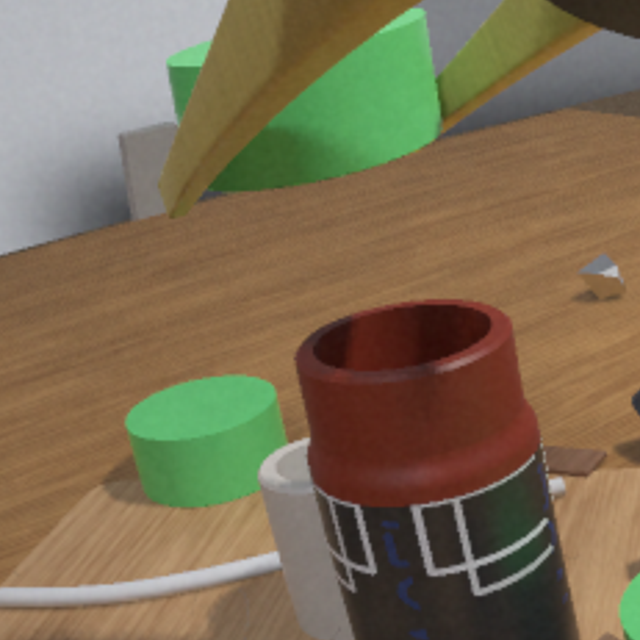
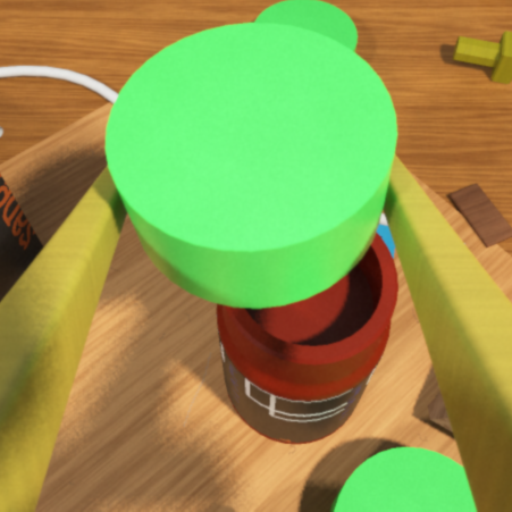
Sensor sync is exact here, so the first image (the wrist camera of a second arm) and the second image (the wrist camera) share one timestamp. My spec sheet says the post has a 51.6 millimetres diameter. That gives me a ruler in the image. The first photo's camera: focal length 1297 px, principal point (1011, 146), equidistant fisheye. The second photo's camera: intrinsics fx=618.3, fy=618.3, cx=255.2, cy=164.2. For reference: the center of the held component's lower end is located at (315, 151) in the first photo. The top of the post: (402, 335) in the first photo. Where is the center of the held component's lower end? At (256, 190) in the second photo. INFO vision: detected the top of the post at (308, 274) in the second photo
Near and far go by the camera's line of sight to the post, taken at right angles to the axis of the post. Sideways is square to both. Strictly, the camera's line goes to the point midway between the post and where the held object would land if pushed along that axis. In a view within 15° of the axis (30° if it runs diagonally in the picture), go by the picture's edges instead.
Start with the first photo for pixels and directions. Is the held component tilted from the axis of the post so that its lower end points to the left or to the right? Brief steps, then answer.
Lower end at (315, 151)
10 mm back along its center line: (306, 104)
If it were straight, that would be at (309, 104)
The difference has a component of 2.3 px to the left
At about 4.63 px/mm, that's 2.3 / 4.63 = 0.5 mm
Its back end leans asin(0.5 / 10) = 3° that way, so its lower end points to the right
=> Right
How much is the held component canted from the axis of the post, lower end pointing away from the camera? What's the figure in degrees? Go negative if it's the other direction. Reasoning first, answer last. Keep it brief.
If it were straight, the held component would be seen about 80° from end-on
It's seen about 78° from end-on
Its back end leans 80 - 78 = 2° nearer to the camera, so its lower end points further from the camera
=> 2
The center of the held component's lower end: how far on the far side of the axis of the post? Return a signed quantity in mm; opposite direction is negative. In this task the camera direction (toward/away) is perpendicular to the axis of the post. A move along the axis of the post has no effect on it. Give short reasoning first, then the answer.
The first photo: lower end at (315, 151), post at (402, 335)
The second photo: lower end at (256, 190), post at (308, 274)
Let g be the gap along the axis, d the offset away from the first photo's camera, and s the offset to the right in the first photo
s ≈ -12.6 mm
In the first photo it looks 40.6 mm out along the axis: 0.95 g + 0.32 d + 0.01 s = 40.6
In the second photo it looks 16.2 mm out along the axis: 0.44 g + 0.86 d - 0.28 s = 16.2
Solving: g = 45.8 mm, d = -8.7 mm
=> -8.7
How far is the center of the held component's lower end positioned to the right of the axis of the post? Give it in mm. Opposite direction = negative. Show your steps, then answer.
Lower end at (315, 151), post at (402, 335)
Gap along the axis ≈ 45.7 mm
Pushed straight on, it lands at (350, 357)
Its miss has a component of 55.0 px to the left
Scale that way ≈ 4.36 px/mm
Offset = 55.0 / 4.36 = 12.6 mm
=> -12.6
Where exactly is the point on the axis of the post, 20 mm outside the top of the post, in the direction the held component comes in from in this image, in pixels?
(387, 250)
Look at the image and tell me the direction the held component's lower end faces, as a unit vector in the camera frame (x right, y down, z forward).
[0.06, 0.96, 0.27]
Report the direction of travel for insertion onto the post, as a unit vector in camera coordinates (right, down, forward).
[0.03, 0.97, 0.22]
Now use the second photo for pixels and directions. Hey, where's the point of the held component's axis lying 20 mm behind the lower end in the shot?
(251, 136)
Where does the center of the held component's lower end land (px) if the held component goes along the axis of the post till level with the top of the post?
(256, 277)
